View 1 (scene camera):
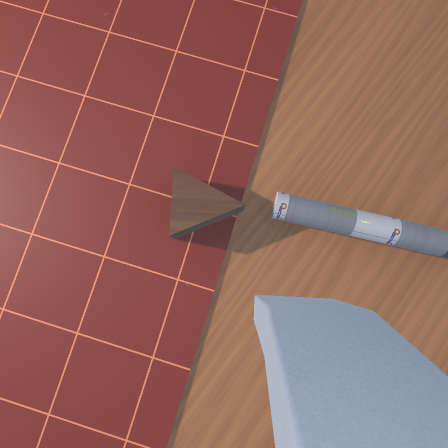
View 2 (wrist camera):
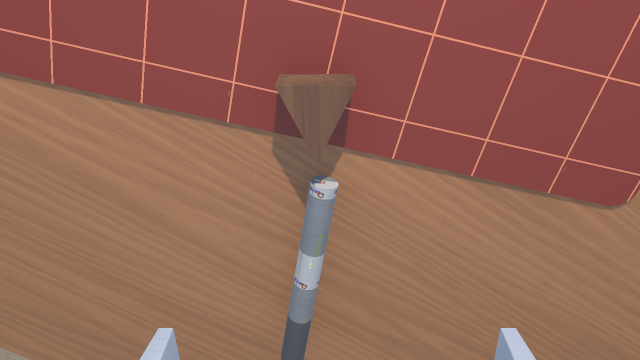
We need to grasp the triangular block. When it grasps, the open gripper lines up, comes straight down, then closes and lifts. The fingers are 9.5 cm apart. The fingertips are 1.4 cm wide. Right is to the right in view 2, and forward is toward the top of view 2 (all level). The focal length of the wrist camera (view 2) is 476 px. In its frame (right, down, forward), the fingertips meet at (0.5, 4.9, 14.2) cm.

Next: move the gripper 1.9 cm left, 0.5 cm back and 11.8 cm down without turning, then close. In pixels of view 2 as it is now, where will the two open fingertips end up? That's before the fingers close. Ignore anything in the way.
(208, 179) and (389, 177)

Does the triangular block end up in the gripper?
No.

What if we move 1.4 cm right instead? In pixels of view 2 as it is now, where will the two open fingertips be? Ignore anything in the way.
(221, 346) and (543, 346)

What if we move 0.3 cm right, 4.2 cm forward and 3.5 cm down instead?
(200, 167) and (496, 164)

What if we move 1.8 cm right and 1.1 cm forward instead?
(234, 318) and (568, 318)
